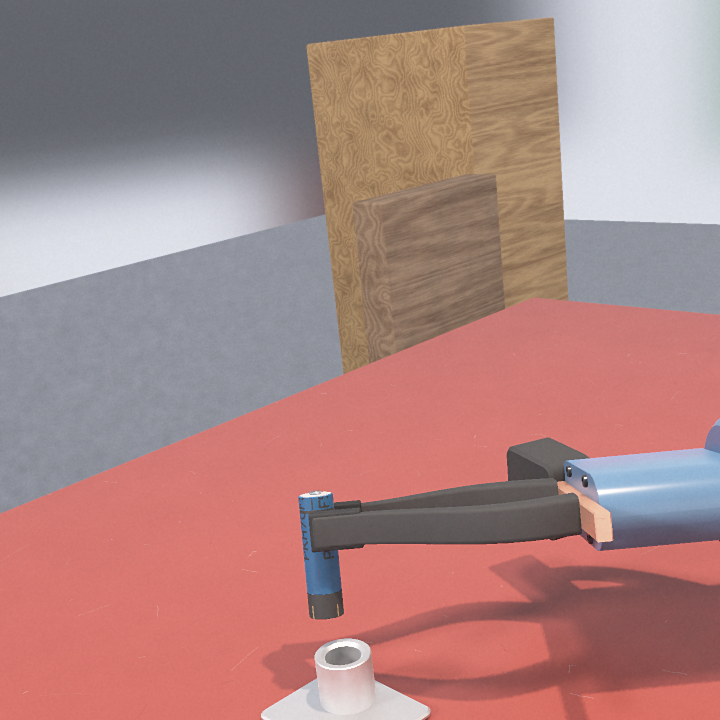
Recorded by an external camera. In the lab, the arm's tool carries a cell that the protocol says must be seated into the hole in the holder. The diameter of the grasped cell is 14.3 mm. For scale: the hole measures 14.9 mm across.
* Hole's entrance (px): [342, 653]
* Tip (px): [326, 615]
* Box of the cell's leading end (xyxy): [309, 611, 344, 620]
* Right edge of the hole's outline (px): [360, 650]
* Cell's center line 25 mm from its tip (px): [321, 554]
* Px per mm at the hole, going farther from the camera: 1.3
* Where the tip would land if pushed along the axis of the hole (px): [330, 640]
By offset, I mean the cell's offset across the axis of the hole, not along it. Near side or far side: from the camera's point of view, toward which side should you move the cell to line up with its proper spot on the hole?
Near side
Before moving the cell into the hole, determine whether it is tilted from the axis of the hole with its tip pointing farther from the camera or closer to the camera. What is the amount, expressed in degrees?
15 degrees closer
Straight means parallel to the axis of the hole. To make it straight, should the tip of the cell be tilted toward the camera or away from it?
The tip should be tilted 15° away from the camera.
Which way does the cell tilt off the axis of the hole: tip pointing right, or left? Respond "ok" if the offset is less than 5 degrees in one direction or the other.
ok
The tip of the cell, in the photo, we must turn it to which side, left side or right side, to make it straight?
right
